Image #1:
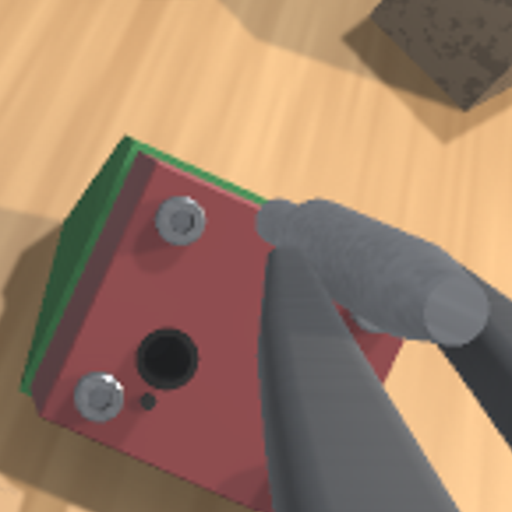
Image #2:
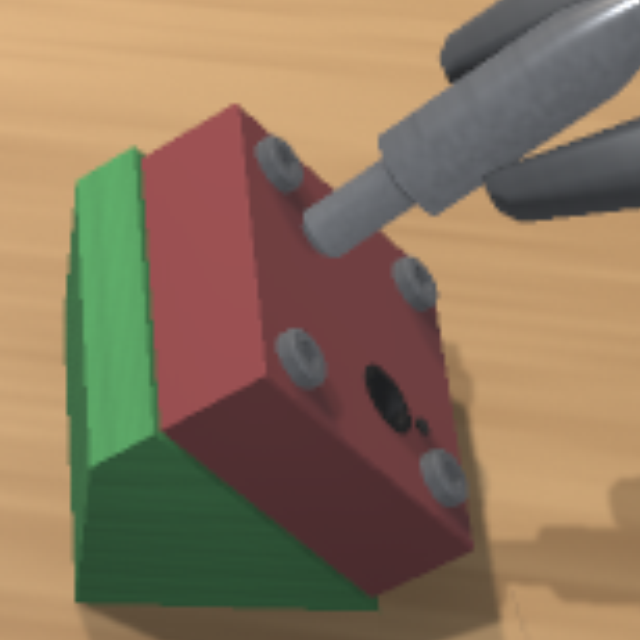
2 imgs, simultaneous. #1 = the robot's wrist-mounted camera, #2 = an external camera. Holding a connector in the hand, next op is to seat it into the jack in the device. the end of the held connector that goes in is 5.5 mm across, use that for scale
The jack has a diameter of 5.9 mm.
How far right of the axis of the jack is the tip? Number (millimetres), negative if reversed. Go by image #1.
11.2
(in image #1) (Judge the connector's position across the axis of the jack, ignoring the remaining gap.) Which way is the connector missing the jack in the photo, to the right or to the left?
It's missing it to the right.
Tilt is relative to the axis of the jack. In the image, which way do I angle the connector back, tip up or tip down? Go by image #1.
Tip down
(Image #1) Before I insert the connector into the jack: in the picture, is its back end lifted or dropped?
Dropped
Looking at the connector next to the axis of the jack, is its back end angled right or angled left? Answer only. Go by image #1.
Right
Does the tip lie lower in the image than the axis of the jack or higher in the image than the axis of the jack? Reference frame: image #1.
Higher
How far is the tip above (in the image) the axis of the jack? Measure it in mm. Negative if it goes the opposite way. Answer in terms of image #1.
18.4
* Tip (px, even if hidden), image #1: [274, 219]
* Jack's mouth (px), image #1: [167, 359]
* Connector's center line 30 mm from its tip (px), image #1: [408, 287]
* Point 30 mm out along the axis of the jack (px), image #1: [230, 444]
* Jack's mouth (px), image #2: [387, 399]
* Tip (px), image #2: [314, 239]
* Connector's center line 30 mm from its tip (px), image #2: [578, 59]
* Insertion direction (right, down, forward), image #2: [-0.69, 0.45, 0.57]
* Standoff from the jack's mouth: 6.9 mm
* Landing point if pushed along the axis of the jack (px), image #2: [256, 271]
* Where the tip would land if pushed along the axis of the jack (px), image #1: [258, 210]
